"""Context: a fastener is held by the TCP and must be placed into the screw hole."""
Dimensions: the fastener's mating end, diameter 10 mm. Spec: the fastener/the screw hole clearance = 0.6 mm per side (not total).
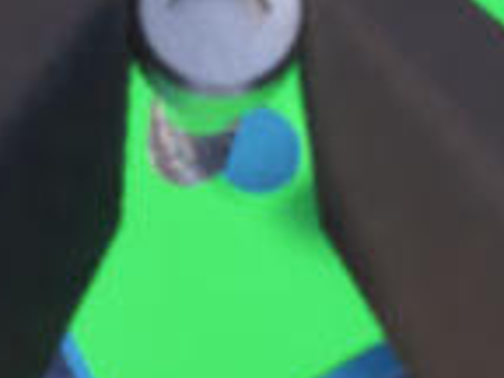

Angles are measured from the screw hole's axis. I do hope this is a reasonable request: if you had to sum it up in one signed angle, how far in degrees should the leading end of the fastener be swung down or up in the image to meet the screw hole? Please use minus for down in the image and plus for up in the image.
-3°
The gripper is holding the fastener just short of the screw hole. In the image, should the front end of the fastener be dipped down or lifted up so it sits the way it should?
down
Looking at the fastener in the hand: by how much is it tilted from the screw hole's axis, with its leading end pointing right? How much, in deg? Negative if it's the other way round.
-2
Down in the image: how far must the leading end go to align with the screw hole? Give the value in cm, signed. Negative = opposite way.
-0.31
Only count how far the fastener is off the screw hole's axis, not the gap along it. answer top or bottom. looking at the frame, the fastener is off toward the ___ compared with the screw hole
bottom
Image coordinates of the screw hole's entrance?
[258, 146]
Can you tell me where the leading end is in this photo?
[188, 145]
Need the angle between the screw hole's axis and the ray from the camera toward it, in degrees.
15
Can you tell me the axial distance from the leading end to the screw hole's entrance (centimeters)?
1.22
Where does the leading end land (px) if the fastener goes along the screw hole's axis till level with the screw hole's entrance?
[187, 172]
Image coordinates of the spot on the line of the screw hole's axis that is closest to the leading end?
[262, 118]
